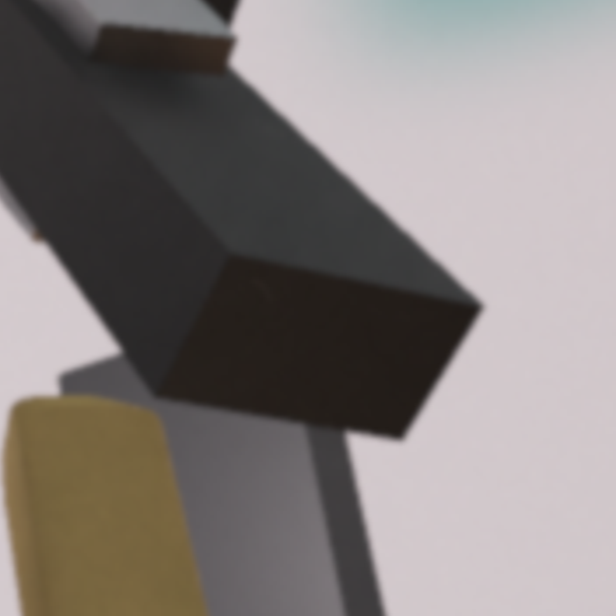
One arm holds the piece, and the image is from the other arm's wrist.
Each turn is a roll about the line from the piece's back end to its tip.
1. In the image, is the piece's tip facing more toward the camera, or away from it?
Toward
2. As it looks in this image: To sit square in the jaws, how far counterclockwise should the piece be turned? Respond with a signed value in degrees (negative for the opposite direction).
7.3
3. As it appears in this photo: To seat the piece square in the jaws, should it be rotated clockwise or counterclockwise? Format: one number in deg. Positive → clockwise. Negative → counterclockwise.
-7.3
